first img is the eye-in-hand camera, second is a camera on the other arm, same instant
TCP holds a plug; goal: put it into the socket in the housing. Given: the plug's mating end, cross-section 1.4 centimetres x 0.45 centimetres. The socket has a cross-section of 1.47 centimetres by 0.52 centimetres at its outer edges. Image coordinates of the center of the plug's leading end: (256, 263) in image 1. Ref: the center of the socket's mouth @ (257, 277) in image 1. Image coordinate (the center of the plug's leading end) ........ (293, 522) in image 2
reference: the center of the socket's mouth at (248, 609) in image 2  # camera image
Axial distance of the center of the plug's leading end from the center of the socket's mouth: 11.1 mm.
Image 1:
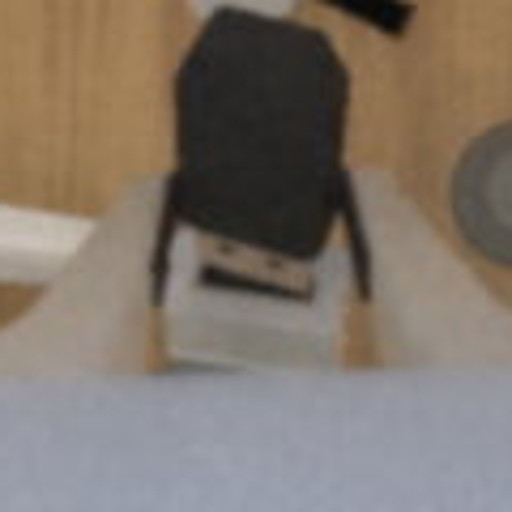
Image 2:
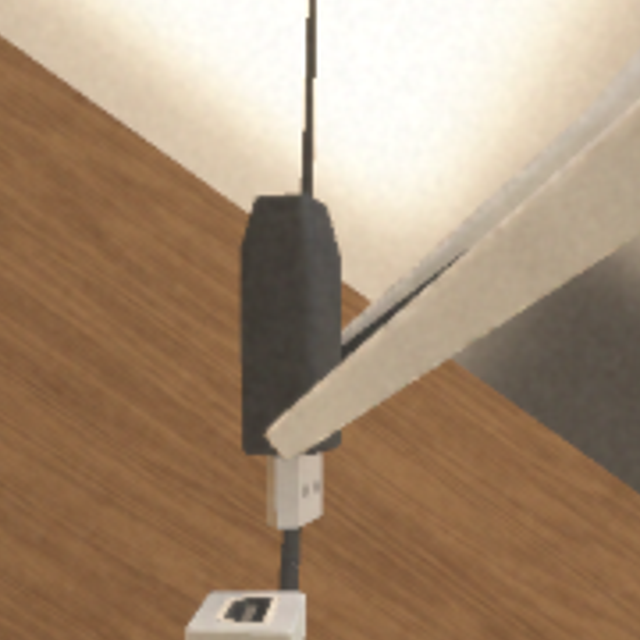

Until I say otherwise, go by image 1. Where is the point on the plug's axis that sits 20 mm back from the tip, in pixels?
(259, 156)
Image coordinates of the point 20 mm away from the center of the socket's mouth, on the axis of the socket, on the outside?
(253, 179)
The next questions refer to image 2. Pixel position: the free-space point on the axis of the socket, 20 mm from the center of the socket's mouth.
(247, 452)
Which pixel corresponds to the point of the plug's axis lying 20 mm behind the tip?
(292, 360)
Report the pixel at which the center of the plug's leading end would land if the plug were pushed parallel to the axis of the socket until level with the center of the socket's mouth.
(293, 608)
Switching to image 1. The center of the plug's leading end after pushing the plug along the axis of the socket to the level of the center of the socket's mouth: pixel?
(258, 314)
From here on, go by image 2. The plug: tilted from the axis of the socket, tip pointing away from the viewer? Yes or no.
no
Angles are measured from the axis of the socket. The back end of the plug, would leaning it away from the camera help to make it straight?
No
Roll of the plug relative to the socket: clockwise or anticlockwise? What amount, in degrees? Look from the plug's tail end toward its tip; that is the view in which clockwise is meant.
9.2 degrees clockwise
